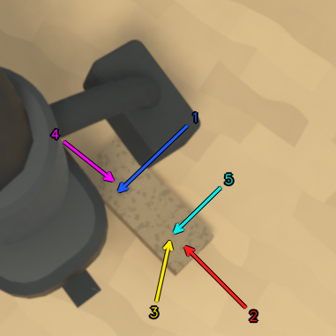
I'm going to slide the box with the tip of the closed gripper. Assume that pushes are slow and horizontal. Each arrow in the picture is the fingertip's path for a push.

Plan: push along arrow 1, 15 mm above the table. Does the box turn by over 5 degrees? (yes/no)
yes
